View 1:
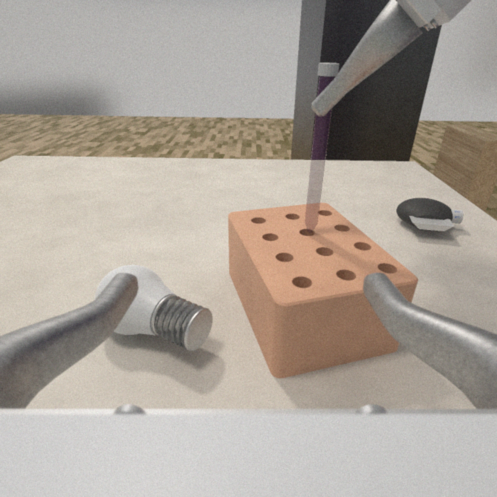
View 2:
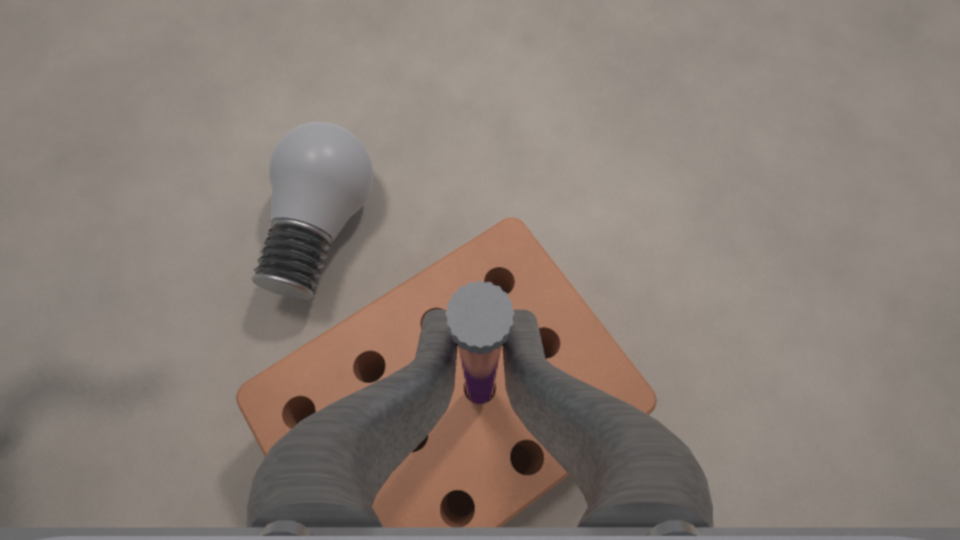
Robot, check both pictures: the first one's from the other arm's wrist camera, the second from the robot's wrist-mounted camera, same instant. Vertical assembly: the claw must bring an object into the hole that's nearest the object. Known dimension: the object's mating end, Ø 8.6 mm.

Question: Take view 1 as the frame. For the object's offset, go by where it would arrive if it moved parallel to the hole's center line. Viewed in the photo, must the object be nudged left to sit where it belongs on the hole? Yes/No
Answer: Yes
